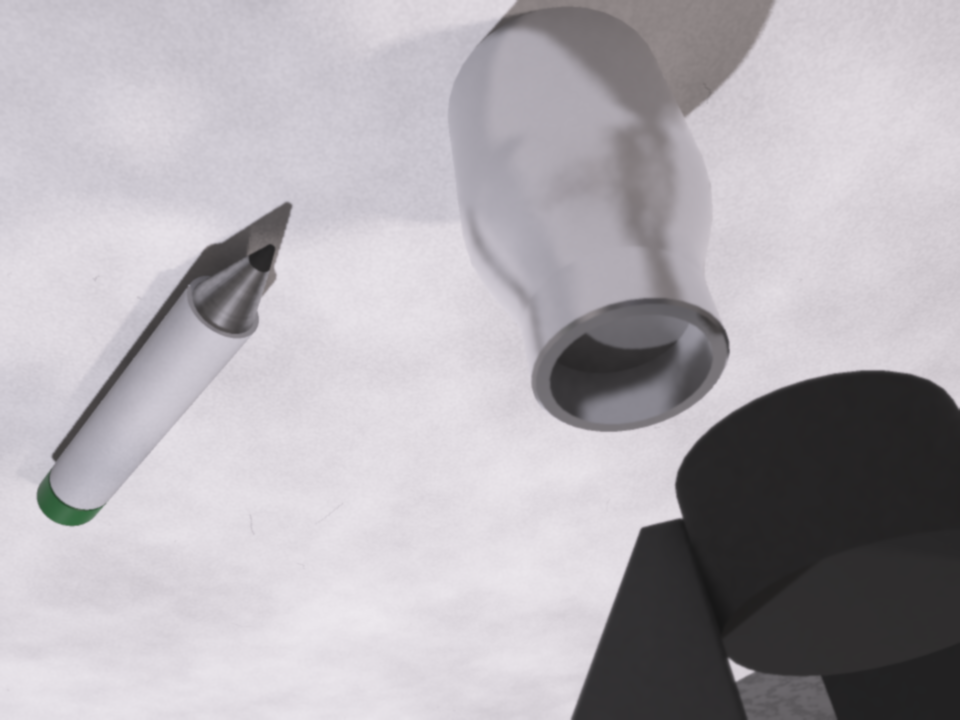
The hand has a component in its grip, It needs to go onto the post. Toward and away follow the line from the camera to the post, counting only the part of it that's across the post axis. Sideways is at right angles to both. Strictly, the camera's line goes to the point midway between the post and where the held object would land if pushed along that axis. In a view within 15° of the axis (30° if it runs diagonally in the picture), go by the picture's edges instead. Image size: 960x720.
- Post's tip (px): (630, 373)
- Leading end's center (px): (811, 460)
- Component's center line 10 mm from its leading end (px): (848, 541)
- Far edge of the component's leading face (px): (826, 522)
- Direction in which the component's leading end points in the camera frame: [-0.09, -0.73, 0.67]
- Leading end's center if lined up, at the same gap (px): (664, 490)
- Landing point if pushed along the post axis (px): (760, 344)
